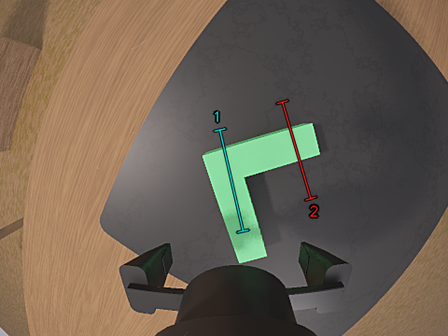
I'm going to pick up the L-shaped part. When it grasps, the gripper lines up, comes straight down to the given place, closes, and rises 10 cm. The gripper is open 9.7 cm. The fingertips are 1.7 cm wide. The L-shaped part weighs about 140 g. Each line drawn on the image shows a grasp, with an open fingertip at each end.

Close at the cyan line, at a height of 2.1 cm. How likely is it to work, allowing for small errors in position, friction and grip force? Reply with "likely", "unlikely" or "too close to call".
unlikely
